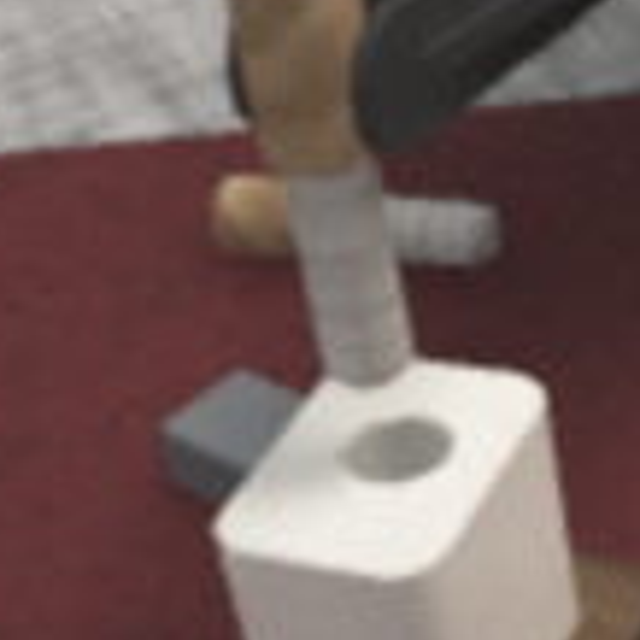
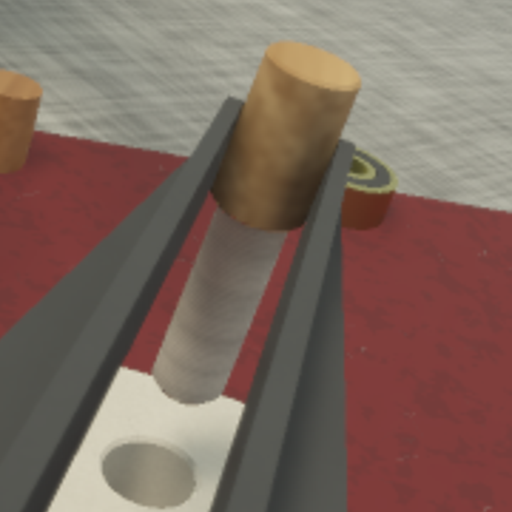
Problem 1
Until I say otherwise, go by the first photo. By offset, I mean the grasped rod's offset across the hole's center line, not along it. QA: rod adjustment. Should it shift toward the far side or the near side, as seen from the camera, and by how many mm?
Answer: Far side, 1.3 mm
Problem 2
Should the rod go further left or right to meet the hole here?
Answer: right
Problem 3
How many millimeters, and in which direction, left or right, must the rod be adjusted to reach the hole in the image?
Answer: 1.2 mm, right
